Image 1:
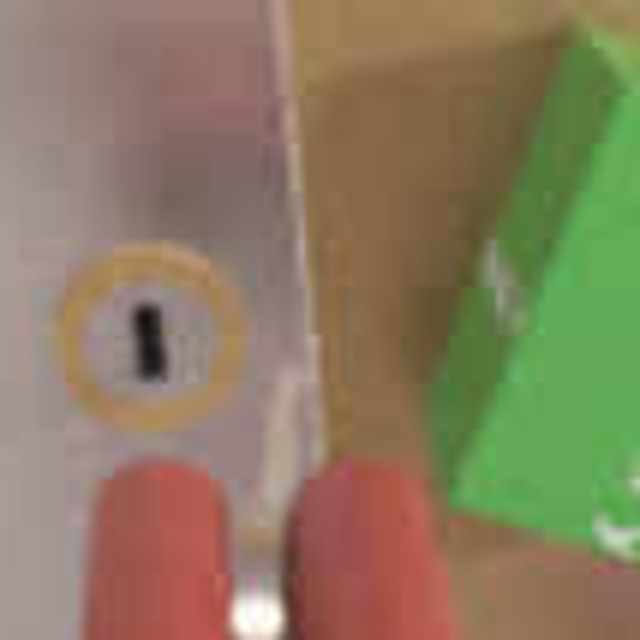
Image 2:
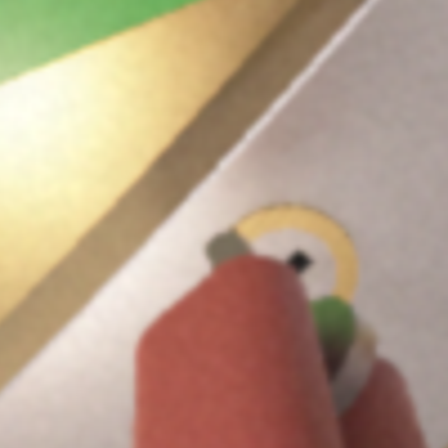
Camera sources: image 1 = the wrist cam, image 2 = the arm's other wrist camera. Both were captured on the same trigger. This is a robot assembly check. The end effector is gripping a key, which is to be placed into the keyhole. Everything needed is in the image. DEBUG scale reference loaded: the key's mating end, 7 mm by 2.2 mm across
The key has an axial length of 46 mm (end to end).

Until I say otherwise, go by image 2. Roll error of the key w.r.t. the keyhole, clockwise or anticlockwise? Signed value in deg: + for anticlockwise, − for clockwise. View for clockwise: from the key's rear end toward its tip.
-6
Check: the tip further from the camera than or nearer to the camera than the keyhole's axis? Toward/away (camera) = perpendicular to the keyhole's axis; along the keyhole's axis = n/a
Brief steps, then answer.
Image 2: tip at (215, 245), keyhole at (285, 275)
Image 1: tip at (288, 377), keyhole at (149, 343)
Let g be the gap along the axis, d the offset away from image 2's camera, and s the offset to the right in image 2
s ≈ -7.9 mm
In image 2 it looks -5.3 mm out along the axis: 0.4 g + 0.91 d + 0.04 s = -5.3
In image 1 it looks 3.1 mm out along the axis: 0.37 g - 0.51 d + 0.77 s = 3.1
Solving: g = 10.8 mm, d = -10.2 mm
Final answer: Nearer
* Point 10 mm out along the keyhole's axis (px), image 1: (149, 383)
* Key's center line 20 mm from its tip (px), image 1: (275, 498)
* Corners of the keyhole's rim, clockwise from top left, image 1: (129, 307), (160, 303), (169, 378), (138, 381)
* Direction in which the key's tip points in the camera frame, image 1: [0.11, -0.48, 0.87]
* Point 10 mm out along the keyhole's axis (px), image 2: (292, 307)
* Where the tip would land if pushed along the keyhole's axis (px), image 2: (212, 213)
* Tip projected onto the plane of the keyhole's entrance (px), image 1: (282, 334)
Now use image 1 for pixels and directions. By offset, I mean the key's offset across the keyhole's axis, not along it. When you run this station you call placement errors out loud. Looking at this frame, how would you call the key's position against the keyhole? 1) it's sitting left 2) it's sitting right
2
